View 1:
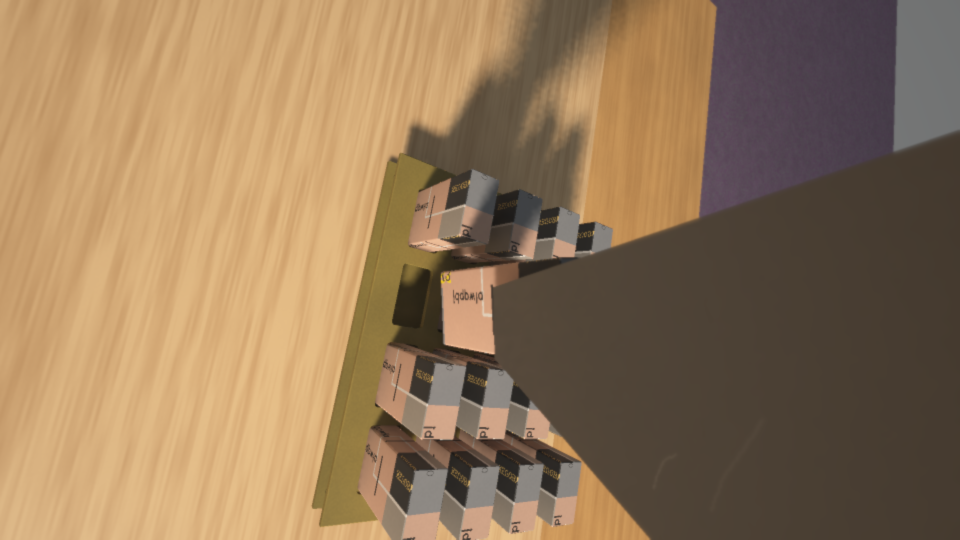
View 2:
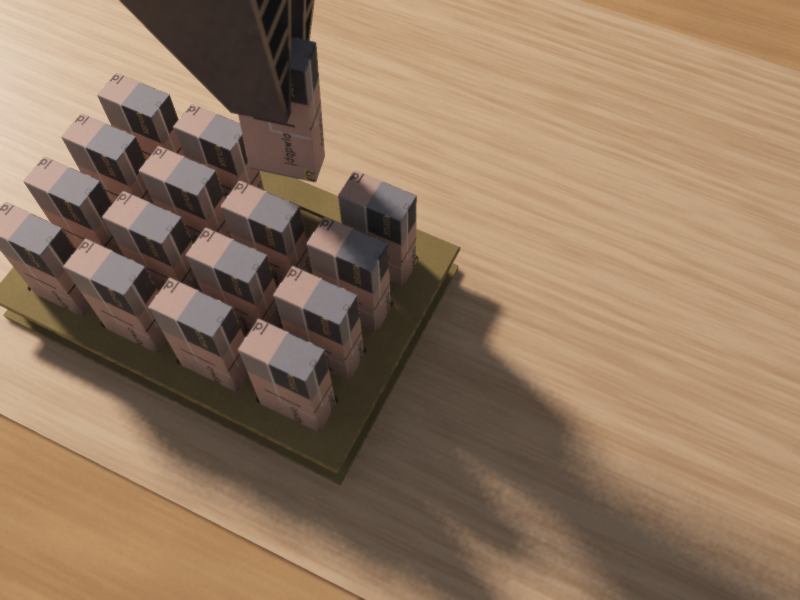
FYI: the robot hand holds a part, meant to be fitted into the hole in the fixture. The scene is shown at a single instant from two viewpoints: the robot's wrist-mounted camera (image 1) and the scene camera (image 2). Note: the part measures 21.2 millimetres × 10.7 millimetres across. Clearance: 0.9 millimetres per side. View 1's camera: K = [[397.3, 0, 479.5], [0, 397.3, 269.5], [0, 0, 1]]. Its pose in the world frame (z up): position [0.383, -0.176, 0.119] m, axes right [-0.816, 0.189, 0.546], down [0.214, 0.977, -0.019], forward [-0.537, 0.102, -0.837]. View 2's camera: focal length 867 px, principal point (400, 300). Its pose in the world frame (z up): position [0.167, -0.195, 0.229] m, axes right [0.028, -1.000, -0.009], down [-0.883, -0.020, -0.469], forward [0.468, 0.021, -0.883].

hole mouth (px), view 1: (413, 296)
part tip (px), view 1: (457, 307)
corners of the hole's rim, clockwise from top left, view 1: (403, 262), (433, 269), (422, 329), (391, 324)
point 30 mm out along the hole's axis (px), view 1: (452, 299)
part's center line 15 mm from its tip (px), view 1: (486, 307)
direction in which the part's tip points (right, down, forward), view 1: [-0.55, 0.06, 0.83]
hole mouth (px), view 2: (304, 225)
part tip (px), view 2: (287, 162)
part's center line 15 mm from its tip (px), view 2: (283, 131)
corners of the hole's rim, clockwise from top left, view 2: (284, 199), (343, 224), (325, 252), (266, 226)
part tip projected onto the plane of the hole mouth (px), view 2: (299, 223)
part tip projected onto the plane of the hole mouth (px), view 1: (411, 301)
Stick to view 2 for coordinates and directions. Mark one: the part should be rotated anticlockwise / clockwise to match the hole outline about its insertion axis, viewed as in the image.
clockwise
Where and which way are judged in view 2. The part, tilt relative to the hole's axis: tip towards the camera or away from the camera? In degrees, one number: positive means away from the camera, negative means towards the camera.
1.5
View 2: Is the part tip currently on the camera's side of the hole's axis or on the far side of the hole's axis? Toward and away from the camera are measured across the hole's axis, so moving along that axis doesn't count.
far side
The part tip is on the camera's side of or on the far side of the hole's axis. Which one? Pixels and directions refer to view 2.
far side
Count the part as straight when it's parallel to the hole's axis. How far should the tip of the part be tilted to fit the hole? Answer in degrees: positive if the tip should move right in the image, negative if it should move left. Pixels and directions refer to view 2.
+2.0°
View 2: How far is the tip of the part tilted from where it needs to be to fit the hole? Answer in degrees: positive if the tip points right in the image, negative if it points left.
-2.0°
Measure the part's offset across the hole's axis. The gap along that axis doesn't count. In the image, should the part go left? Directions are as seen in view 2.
No
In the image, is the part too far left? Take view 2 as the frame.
Yes
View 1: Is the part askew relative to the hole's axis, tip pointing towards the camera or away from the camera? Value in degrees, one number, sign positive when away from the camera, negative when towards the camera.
-0.1
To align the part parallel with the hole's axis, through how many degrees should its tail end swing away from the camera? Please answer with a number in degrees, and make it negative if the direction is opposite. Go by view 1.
-0.1
